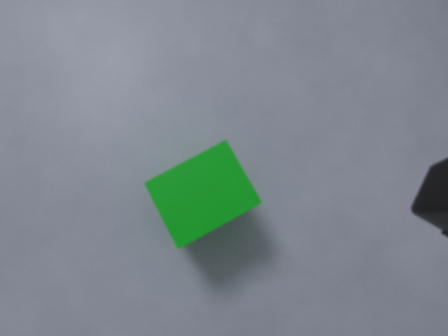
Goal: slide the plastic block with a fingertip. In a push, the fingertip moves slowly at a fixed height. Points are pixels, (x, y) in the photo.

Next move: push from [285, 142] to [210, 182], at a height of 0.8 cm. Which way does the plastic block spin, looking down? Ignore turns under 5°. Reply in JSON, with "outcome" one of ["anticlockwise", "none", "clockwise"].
{"outcome": "anticlockwise"}
